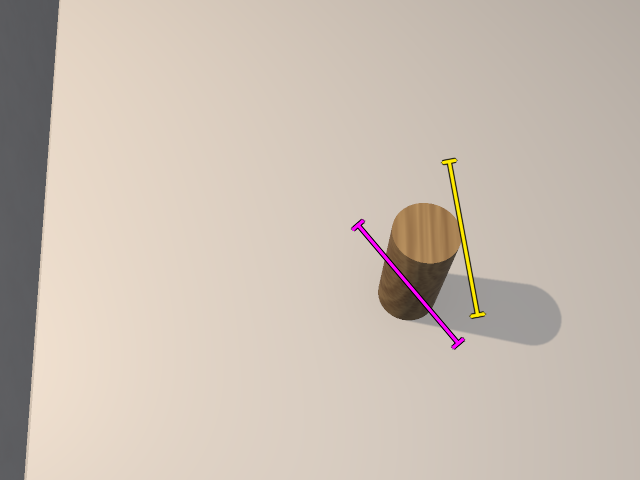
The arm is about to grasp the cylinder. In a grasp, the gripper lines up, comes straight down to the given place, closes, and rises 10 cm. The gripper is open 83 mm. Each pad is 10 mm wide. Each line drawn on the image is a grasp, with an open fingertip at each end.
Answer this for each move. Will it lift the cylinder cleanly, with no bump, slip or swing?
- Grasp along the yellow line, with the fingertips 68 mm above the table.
No.
